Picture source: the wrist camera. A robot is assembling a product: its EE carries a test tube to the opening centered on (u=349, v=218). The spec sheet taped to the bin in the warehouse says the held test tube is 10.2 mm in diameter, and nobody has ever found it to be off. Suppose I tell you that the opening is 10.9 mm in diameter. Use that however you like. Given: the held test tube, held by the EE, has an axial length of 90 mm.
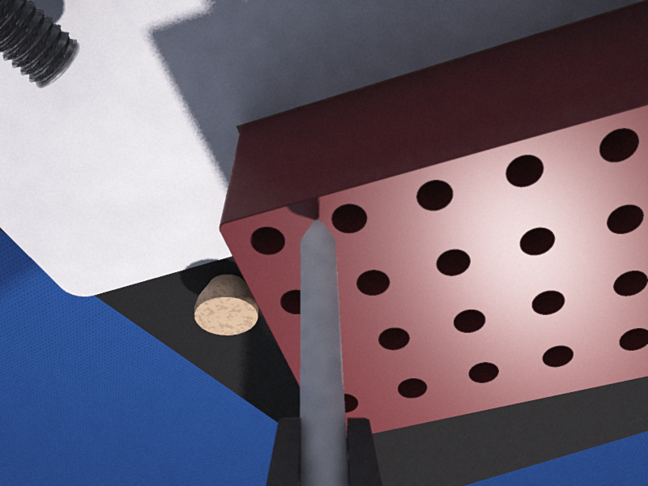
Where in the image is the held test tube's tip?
(317, 223)
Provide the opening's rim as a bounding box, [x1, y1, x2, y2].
[331, 203, 367, 233]
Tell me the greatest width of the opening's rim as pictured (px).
36
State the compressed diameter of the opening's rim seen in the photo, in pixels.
29
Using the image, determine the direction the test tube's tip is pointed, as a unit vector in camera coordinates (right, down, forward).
[-0.02, -0.66, 0.75]
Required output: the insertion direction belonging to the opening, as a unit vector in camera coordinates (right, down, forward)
[0.00, -0.59, 0.81]
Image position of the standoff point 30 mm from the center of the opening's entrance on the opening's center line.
(352, 281)
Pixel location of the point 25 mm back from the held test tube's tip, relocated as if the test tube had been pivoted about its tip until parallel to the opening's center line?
(316, 275)
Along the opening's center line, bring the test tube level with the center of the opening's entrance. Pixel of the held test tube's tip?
(317, 219)
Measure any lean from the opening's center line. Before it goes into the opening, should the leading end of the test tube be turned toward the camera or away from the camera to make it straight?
away
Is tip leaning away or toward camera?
toward
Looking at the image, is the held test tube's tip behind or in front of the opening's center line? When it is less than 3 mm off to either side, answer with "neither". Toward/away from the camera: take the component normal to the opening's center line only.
neither
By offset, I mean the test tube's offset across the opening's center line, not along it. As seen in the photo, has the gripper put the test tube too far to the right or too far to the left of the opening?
It has put it too far to the left.
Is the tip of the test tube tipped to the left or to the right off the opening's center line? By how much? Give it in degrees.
1° left
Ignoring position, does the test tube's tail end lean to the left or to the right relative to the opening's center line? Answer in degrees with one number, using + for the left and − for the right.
-1
